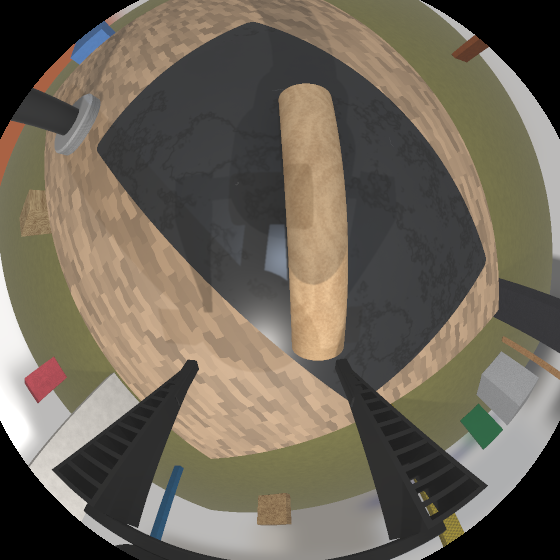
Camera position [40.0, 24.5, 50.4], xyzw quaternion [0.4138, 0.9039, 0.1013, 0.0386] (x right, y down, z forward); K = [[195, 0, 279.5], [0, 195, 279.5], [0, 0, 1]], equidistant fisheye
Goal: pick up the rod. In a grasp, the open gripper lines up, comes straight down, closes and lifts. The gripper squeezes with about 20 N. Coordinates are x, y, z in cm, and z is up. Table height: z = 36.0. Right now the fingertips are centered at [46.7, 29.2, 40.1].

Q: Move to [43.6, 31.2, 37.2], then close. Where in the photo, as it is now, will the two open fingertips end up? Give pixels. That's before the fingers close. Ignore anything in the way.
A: [252, 334] and [368, 328]

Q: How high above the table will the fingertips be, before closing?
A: 1.2 cm

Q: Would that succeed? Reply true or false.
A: true

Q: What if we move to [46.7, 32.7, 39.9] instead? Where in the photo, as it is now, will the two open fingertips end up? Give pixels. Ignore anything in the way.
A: [238, 390] and [363, 382]

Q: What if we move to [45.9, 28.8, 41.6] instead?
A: [190, 368] and [347, 367]
